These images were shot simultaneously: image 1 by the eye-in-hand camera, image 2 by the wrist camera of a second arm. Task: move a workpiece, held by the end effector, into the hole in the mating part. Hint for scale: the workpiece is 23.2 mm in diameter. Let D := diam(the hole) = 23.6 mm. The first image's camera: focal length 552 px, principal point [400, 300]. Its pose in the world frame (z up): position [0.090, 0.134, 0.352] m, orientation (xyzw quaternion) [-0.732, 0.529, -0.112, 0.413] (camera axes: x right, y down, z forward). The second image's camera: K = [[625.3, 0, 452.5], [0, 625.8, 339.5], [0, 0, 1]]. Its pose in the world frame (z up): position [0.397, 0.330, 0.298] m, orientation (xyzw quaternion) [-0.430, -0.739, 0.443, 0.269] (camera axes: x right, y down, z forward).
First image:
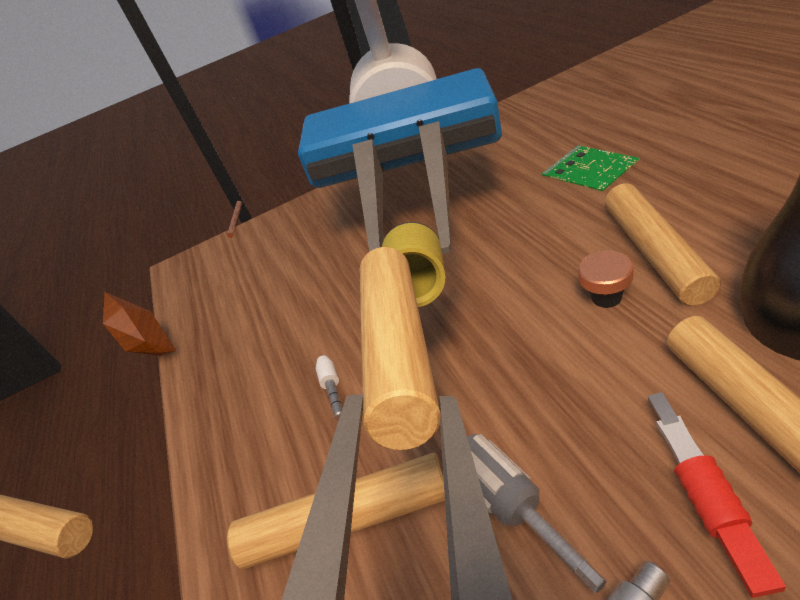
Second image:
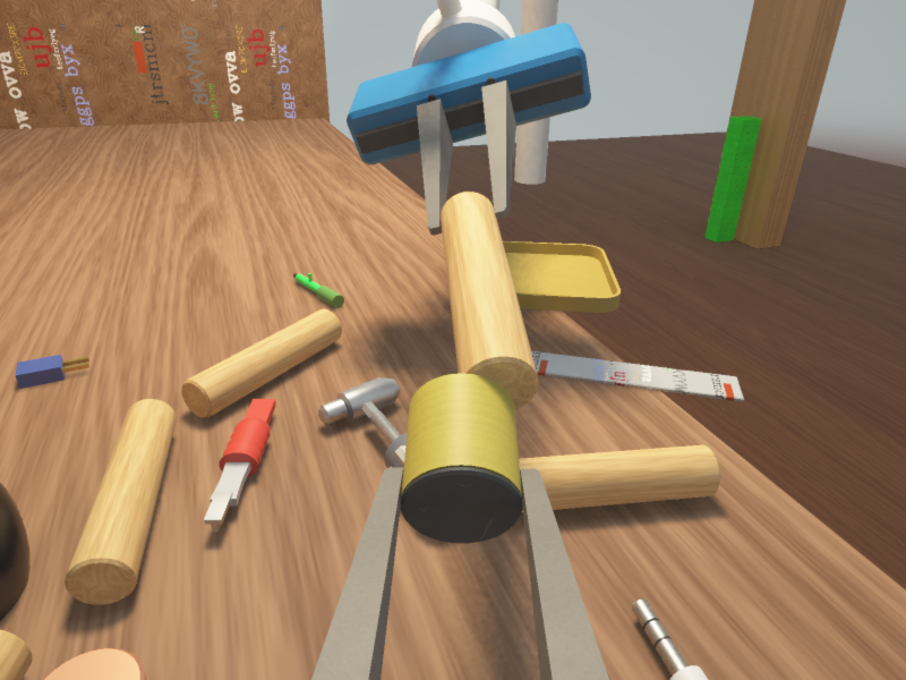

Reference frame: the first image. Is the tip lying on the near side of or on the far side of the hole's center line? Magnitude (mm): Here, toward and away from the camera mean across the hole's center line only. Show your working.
The first image: tip at [384, 268], hole at [411, 278]
The second image: tip at [499, 389], hole at [461, 411]
Let g be the gap along the axis, d the offset away from the first image's camera, and s the offset to the right in the first image
s ≈ -13.1 mm
In the first image it looks -4.7 mm out along the axis: 0.44 g + 0.9 d + 0.05 s = -4.7
In the second image it looks 6.7 mm out along the axis: 0.73 g - 0.66 d - 0.2 s = 6.7
Solving: g = 1.1 mm, d = -5.0 mm
Answer: near side, 5.0 mm
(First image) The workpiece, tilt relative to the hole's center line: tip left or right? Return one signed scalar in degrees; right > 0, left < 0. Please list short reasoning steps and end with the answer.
Tip at [384, 268]
50 mm back along its center line: [390, 323]
If it were straight, that would be at [379, 323]
The difference has a component of 11.3 px right
At about 2.57 px/mm, that's 11.3 / 2.57 = 4.4 mm
Its back end leans asin(4.4 / 50) = 5° that way, so its tip points left
Answer: -5
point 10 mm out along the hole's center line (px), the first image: [412, 288]
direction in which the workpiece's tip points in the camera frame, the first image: [-0.07, -0.47, 0.88]
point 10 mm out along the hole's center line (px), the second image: [462, 388]
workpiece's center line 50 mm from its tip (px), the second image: [481, 292]
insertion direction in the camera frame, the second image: [-0.01, 0.65, -0.76]
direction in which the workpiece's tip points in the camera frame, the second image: [0.07, 0.62, -0.78]
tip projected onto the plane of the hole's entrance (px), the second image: [500, 391]
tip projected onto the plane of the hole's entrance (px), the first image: [384, 268]
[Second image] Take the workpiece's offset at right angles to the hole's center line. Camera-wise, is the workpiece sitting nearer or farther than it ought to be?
nearer
